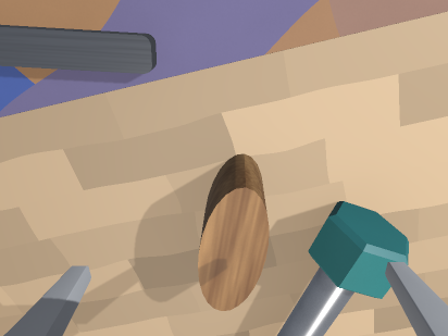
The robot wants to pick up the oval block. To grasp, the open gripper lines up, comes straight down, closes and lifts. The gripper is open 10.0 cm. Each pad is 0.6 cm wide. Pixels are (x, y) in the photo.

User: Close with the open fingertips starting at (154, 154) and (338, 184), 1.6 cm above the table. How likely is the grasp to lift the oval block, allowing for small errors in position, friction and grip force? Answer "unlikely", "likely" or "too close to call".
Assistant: unlikely
